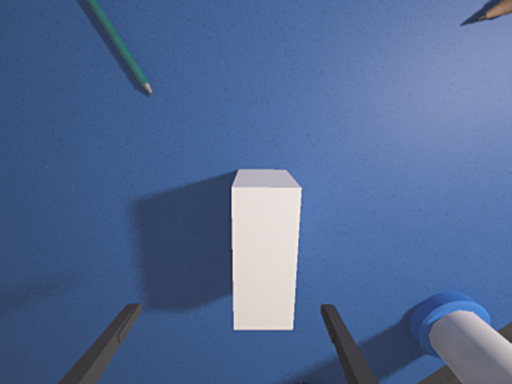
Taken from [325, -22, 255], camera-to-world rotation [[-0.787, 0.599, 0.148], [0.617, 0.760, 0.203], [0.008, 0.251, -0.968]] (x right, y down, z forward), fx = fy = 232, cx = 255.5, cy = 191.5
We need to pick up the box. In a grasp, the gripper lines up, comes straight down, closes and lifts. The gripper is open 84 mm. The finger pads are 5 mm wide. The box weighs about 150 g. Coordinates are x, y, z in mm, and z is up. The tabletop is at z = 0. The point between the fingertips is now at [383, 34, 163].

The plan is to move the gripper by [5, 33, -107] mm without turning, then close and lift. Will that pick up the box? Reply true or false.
true
